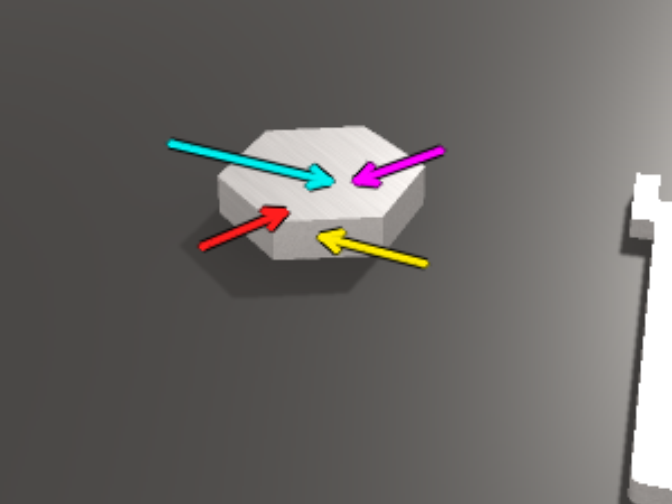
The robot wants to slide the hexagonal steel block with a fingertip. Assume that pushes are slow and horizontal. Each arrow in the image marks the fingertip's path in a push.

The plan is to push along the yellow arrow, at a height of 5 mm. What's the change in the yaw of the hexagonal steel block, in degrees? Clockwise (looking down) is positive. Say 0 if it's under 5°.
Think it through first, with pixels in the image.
The push goes from [424, 263] to [322, 236].
In the image, it goes mostly left.
The center of mass is at [321, 189]. Projected to the push's height, it's at [321, 195].
The push's line passes below the center of mass.
Pushing left, below the center of mass, turns it clockwise.
Answer: 22
